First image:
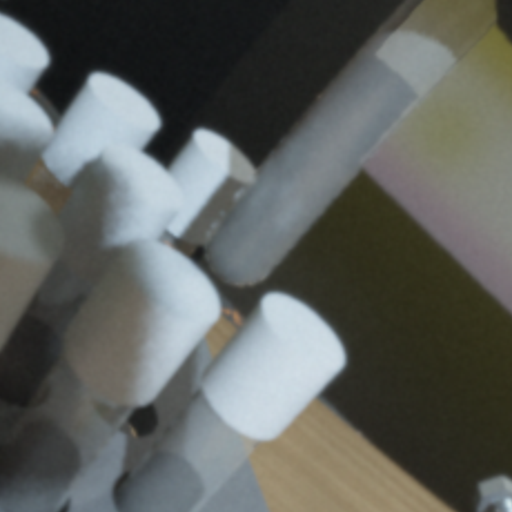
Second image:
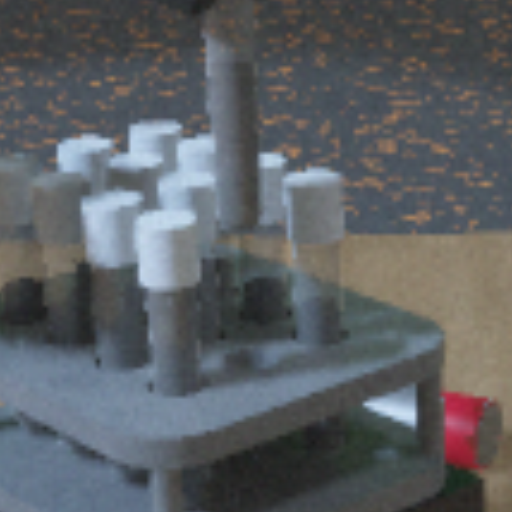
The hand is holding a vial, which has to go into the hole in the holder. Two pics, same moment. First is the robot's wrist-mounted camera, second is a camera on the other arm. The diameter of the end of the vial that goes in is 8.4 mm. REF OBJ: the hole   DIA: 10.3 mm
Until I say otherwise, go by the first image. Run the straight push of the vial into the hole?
Yes. It's lined up and straight, so slide it straight in.
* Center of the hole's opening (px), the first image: [123, 404]
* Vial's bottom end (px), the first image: [221, 273]
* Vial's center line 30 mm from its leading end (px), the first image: [395, 70]
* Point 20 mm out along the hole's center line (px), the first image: [209, 294]
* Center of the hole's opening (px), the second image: [250, 359]
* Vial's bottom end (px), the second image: [241, 234]
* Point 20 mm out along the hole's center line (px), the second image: [245, 252]
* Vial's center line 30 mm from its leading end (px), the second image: [231, 63]
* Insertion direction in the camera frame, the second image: [0.00, 0.93, 0.36]
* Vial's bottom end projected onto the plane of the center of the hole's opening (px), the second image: [248, 359]
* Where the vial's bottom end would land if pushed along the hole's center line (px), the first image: [120, 404]
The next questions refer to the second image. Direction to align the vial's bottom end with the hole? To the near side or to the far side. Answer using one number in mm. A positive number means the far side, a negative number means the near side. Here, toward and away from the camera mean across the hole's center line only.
-0.4
